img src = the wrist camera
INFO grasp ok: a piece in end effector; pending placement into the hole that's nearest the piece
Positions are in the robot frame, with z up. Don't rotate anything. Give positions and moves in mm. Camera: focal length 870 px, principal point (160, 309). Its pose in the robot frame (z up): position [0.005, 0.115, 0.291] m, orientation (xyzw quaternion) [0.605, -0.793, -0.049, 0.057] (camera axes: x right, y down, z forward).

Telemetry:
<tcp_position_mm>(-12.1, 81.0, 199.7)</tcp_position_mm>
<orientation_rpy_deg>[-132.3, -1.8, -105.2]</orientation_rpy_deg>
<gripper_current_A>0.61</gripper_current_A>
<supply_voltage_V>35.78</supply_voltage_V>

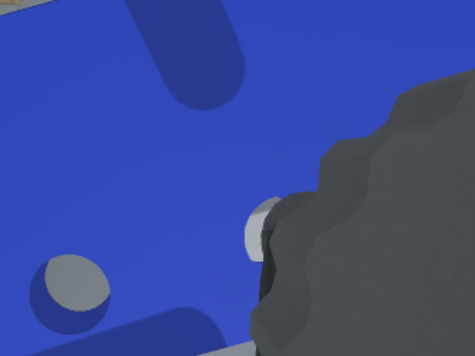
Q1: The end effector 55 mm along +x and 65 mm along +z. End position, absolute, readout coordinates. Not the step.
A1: (42.9, 81.0, 264.7)

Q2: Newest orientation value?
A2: [-132.3, -1.8, -105.2]
